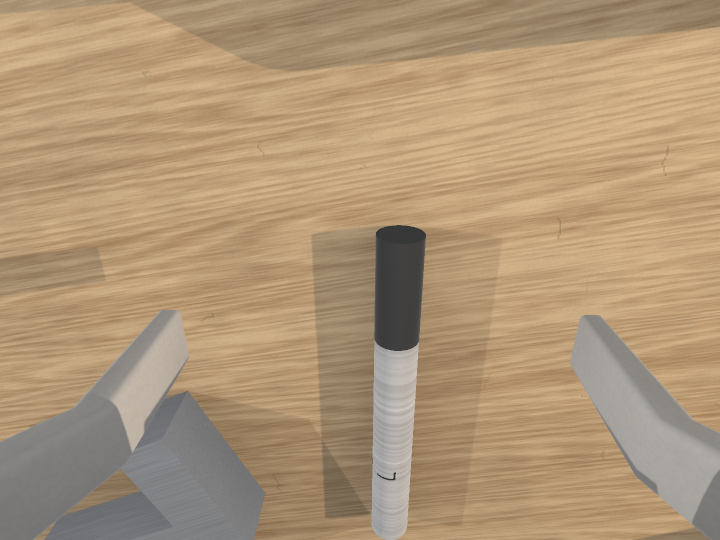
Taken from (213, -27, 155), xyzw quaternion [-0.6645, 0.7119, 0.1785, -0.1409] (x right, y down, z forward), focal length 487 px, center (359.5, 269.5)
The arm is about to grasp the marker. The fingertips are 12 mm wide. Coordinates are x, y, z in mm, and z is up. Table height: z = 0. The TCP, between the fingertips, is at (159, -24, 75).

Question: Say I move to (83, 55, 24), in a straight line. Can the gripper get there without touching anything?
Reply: Yes.

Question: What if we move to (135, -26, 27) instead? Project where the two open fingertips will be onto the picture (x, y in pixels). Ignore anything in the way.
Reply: (268, 313) and (518, 316)

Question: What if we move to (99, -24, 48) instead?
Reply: (263, 451) and (518, 457)
